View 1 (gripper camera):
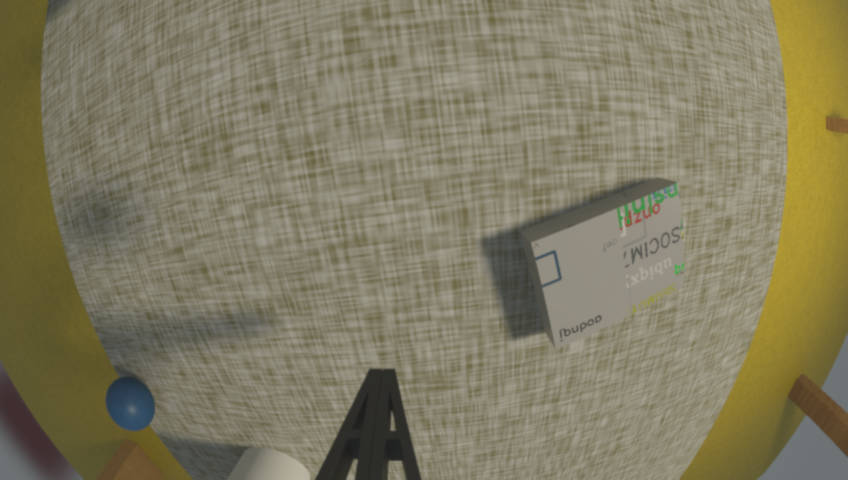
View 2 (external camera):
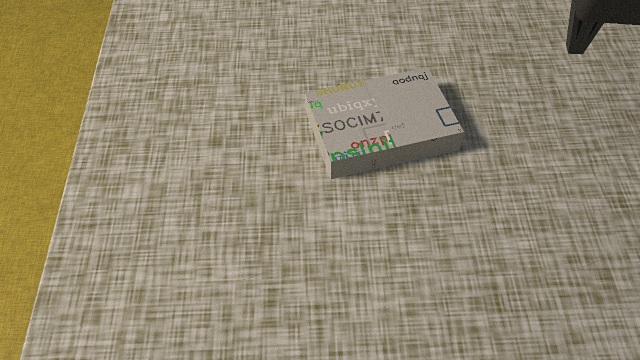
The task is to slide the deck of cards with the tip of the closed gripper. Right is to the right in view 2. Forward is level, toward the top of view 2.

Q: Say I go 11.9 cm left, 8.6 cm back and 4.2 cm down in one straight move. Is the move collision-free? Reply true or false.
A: true
